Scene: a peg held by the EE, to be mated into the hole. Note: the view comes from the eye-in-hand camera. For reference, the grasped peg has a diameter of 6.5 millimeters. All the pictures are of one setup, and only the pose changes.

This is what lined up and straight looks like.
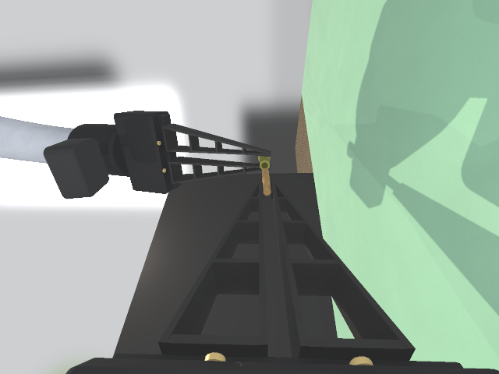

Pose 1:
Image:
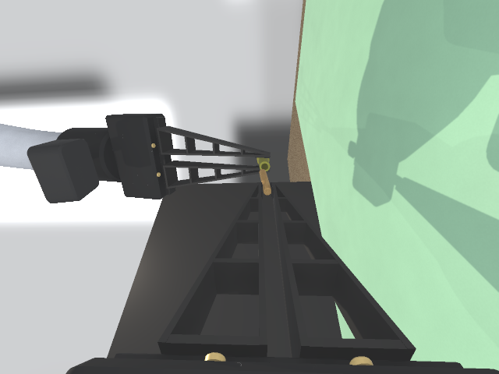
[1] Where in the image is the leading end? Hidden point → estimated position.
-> (262, 171)

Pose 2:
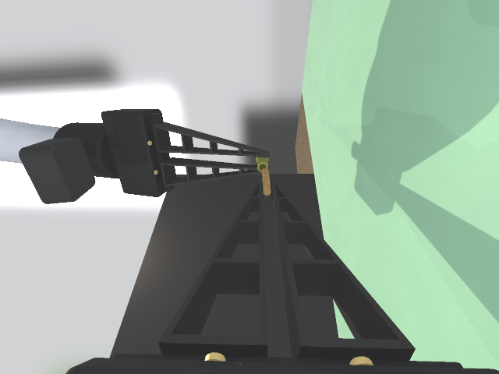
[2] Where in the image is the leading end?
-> (265, 171)

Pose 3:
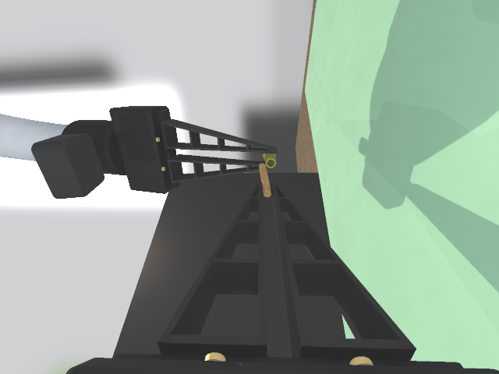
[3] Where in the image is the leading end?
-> (262, 165)

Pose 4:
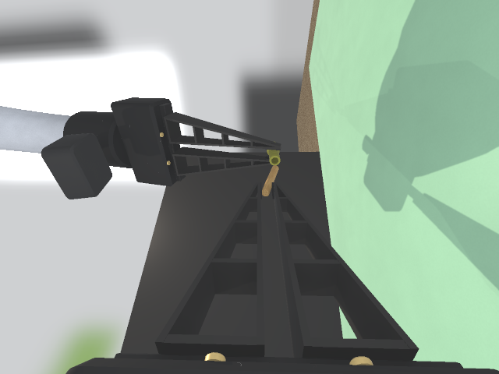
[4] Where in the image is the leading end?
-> (275, 168)

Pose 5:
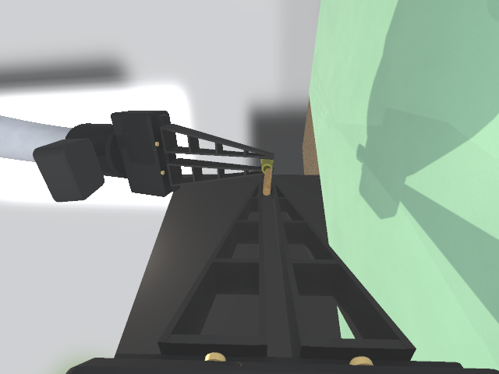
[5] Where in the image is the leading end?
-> (268, 171)

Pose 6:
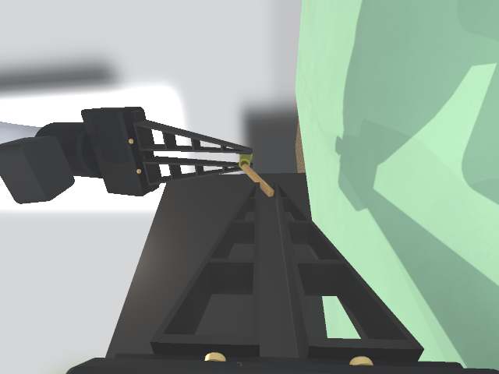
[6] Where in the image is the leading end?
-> (244, 166)

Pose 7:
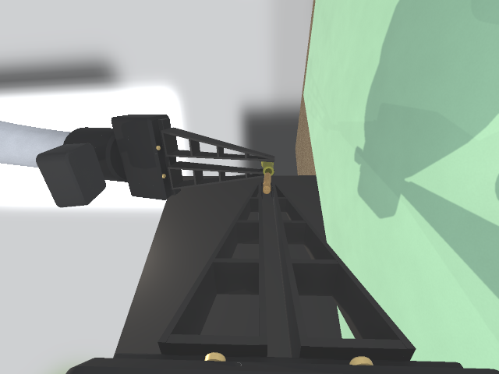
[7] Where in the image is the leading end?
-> (267, 175)
